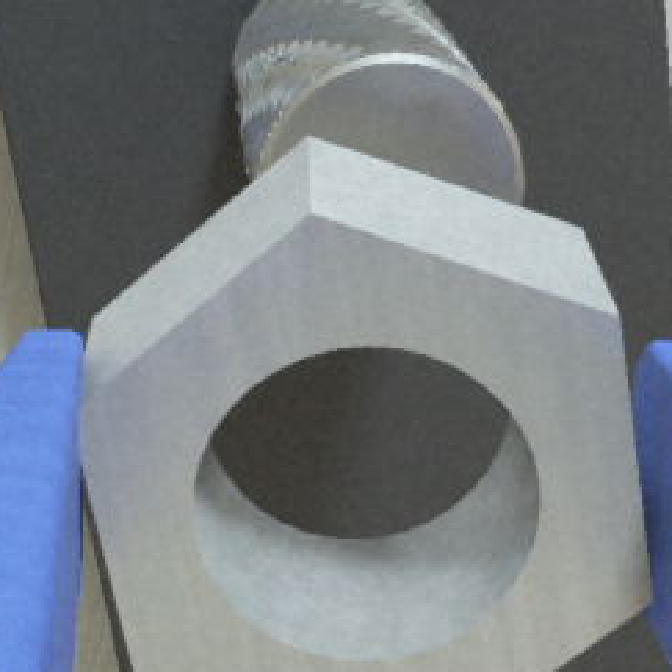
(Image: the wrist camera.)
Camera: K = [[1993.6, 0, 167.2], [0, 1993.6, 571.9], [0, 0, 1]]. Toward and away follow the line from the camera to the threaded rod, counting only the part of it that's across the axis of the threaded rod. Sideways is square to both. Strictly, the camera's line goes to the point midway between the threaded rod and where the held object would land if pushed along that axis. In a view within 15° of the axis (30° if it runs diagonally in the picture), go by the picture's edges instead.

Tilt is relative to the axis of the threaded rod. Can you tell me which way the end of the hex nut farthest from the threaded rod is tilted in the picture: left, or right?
Left
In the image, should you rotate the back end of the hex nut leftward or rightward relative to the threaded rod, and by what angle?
Rightward, 4°
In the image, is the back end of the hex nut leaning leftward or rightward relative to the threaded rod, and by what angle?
Leftward, 4°
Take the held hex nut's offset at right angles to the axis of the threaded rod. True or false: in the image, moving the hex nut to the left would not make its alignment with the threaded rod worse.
False
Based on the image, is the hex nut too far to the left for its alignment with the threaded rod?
Yes
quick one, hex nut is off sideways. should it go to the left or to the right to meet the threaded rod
to the right
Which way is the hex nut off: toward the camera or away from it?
Away from the camera, 7 mm.
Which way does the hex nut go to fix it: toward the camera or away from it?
Toward the camera, 7 mm.
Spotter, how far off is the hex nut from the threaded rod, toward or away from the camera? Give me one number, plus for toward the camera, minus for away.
-7 mm
